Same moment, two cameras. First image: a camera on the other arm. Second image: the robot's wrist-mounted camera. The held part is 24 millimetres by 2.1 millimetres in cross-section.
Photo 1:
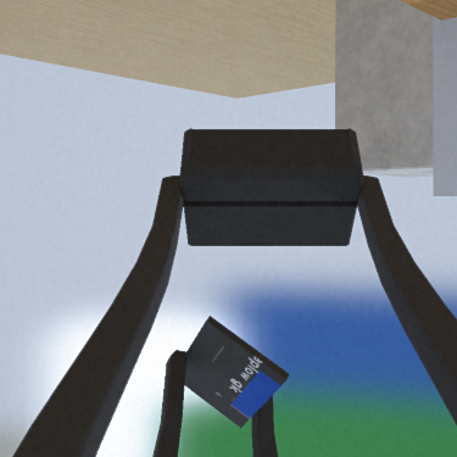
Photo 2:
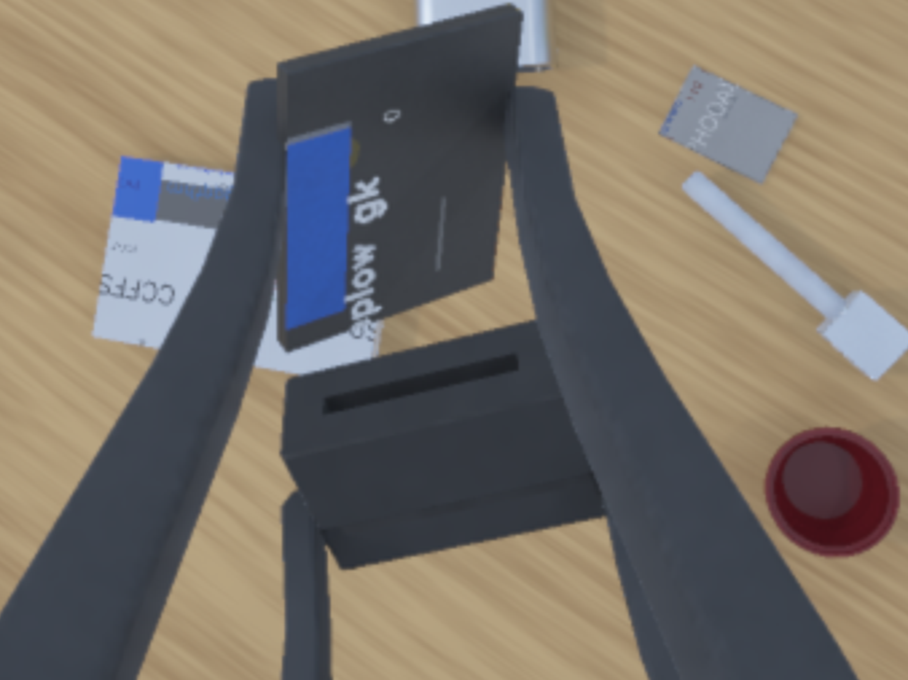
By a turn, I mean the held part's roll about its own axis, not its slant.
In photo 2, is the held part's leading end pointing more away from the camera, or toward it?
away

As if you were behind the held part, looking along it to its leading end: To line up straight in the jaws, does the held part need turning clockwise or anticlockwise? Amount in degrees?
30 deg clockwise

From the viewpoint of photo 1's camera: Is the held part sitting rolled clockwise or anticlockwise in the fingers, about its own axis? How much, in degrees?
30 deg clockwise

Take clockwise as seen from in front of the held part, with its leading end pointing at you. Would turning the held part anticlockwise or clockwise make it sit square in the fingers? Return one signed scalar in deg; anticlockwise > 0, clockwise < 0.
30
